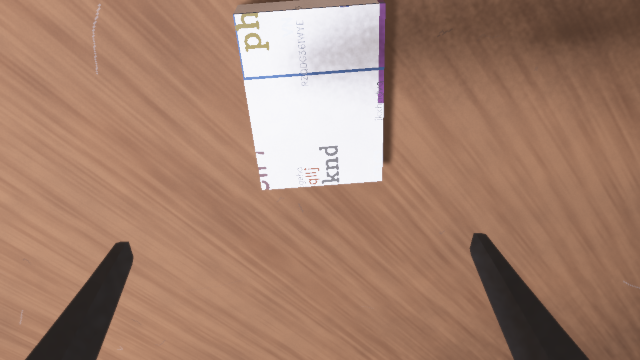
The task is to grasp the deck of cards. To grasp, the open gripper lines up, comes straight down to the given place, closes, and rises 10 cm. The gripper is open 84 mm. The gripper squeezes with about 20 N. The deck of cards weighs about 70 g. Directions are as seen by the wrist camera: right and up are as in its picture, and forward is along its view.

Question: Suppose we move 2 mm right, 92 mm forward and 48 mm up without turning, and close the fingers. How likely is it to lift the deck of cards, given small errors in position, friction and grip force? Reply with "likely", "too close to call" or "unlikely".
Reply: too close to call

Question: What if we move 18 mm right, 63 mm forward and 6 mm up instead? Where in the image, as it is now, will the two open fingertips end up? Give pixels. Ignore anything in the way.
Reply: [246, 209] and [460, 204]

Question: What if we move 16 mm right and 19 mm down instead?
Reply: [197, 326] and [536, 315]
